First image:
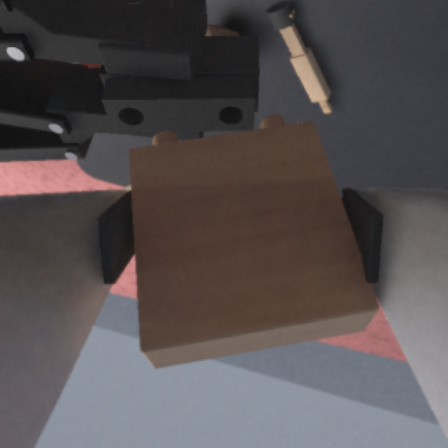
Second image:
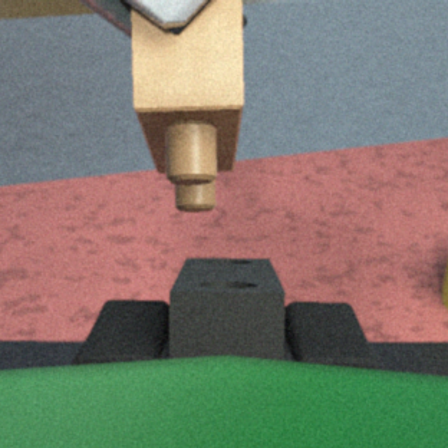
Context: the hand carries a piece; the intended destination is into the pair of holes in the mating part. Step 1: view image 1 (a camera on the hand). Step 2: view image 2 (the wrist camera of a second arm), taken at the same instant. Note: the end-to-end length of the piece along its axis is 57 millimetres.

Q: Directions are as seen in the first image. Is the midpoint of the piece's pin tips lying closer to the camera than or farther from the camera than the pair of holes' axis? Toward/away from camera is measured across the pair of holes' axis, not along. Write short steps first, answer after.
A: The first image: tip at [219, 129], pair of holes at [181, 116]
The second image: tip at [193, 197], pair of holes at [227, 272]
Let g be the gap along the axis, d the offset away from the first image's camera, and s the offset to the right in the first image
s ≈ 10.7 mm
In the first image it looks 2.5 mm out along the axis: 0.74 g + 0.67 d - 0.04 s = 2.5
In the second image it looks -5.3 mm across the axis (right is positive): 0.99 d + 0.12 s = -5.3
Solving: g = 10.0 mm, d = -6.7 mm
Answer: Closer
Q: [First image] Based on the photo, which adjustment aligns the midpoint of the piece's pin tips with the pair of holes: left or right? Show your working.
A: Tip at [219, 129], pair of holes at [181, 116]
Gap along the axis ≈ 9.8 mm
Pushed straight in, it lands at [219, 102]
Its miss has a component of 38.0 px right
Scale that way ≈ 3.55 px/mm
Offset = 38.0 / 3.55 = 10.7 mm
Answer: Left
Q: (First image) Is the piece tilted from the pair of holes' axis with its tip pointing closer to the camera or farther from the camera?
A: Farther
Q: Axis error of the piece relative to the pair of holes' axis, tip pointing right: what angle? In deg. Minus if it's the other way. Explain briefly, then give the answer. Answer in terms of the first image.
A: Tip at [219, 129]
50 mm back along its center line: [254, 306]
If it were straight, that would be at [215, 313]
The difference has a component of 38.0 px right
At about 4.74 px/mm, that's 38.0 / 4.74 = 8.0 mm
Its tail end leans asin(8.0 / 50) = 9° that way, so its tip points left
Answer: -9
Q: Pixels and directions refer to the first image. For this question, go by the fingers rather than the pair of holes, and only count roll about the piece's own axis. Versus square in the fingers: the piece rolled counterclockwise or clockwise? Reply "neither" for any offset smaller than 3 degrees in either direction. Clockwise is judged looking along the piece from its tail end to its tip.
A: neither
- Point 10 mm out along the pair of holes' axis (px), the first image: [178, 143]
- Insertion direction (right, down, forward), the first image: [0.00, -0.87, 0.49]
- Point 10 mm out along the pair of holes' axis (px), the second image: [228, 199]
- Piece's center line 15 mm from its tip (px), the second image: [191, 95]
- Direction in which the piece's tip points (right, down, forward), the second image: [0.02, 1.00, 0.07]
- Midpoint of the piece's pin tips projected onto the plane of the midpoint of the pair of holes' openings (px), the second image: [193, 263]
